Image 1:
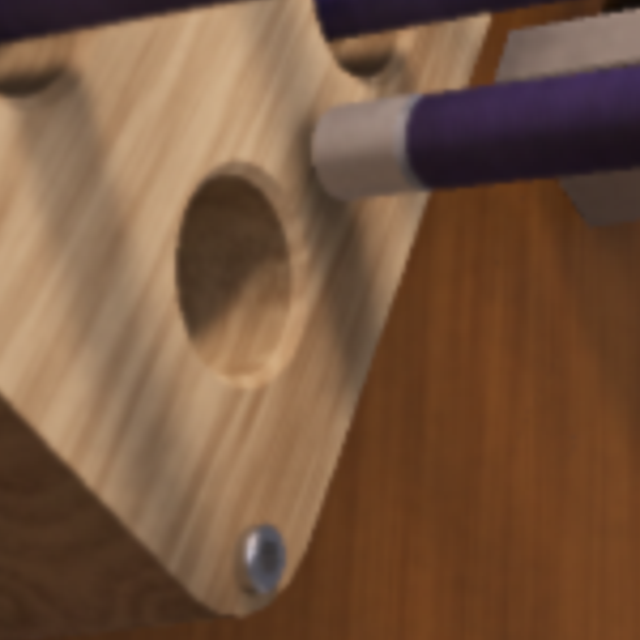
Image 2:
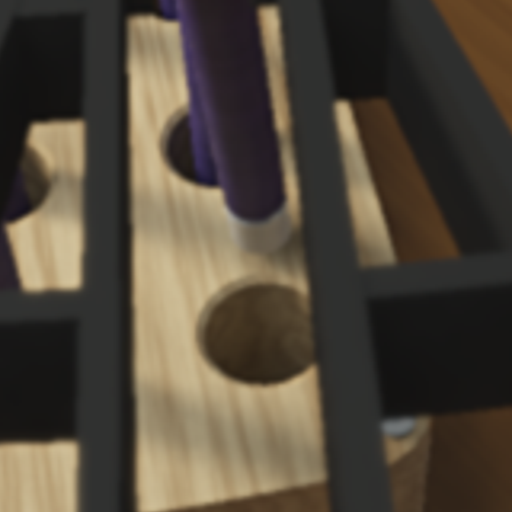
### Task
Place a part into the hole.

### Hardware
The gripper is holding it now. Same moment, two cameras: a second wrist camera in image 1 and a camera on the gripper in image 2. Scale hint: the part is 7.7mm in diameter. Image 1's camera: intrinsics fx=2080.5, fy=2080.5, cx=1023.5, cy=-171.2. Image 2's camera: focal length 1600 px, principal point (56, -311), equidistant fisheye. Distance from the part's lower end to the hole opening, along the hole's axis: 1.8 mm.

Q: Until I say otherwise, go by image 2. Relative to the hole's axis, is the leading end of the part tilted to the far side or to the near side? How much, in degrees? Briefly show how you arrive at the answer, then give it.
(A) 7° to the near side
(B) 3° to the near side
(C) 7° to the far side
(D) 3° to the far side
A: If it were straight, the part would be seen about 35° from end-on
It's seen about 28° from end-on
Its tail end leans 35 - 28 = 7° to the near side, so its leading end points to the far side
Answer: C

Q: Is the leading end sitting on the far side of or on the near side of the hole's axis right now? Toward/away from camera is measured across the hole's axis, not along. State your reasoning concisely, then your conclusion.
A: Image 2: leading end at (261, 230), hole at (264, 329)
Image 1: leading end at (334, 153), hole at (245, 273)
Let g be the gap along the axis, d the offset away from image 2's camera, and s the offset to the right in image 2
s ≈ 0.4 mm
In image 2 it looks 12.6 mm out along the axis: 0.52 g + 0.85 d = 12.6
In image 1 it looks 7.5 mm out along the axis: 0.83 g + 0.43 d + 0.35 s = 7.5
Solving: g = 1.7 mm, d = 13.8 mm
Answer: far side
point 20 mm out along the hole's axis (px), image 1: (488, 236)
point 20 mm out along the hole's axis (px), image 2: (258, 237)
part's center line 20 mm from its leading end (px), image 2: (247, 152)
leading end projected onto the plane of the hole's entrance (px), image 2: (262, 238)
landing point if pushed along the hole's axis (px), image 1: (315, 156)
